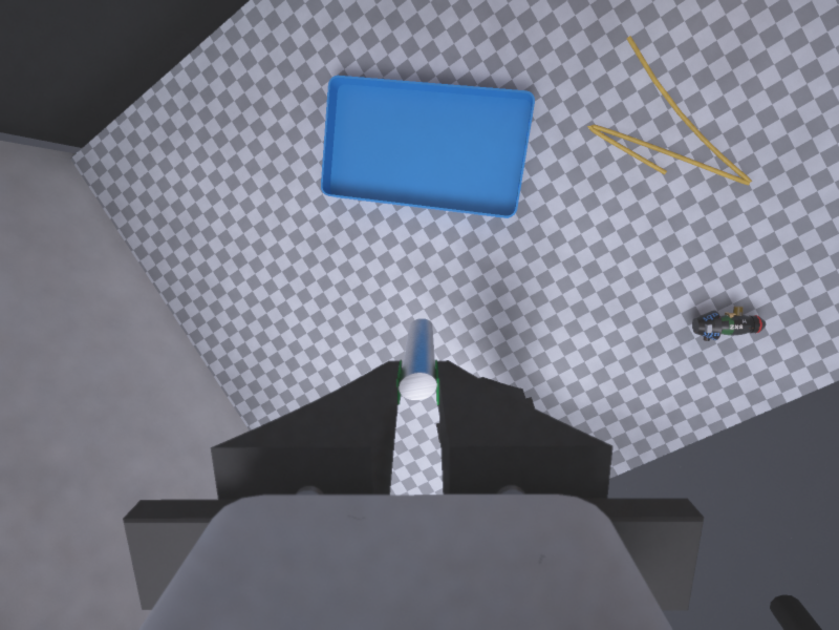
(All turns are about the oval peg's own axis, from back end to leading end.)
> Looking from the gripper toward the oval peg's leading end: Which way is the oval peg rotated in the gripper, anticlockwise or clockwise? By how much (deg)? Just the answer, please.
anticlockwise, 10°
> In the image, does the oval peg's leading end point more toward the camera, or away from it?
away
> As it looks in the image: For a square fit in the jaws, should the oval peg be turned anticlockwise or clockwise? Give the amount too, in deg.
clockwise, 10°
